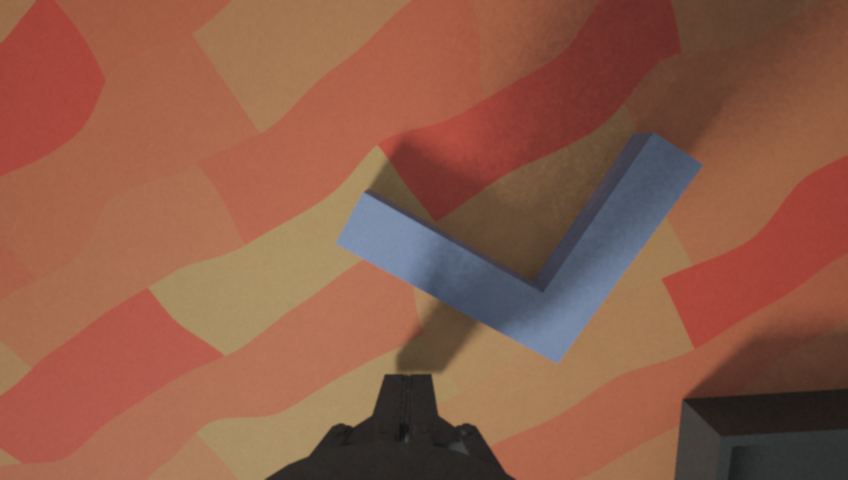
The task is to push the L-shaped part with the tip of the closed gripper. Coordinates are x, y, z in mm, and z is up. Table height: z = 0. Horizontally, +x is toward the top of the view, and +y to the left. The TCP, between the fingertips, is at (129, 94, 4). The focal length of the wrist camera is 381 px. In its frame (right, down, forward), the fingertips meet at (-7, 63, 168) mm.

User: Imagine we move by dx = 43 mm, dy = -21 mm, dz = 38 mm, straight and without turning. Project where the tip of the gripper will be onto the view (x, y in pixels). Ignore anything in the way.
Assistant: (469, 335)

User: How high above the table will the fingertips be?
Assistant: 42 mm

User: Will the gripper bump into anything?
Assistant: No

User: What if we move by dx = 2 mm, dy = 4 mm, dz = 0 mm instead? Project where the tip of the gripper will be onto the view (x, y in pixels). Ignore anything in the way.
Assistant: (398, 380)

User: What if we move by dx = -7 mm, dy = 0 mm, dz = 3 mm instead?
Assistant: (408, 400)

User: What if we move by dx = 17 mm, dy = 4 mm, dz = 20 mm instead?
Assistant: (394, 374)
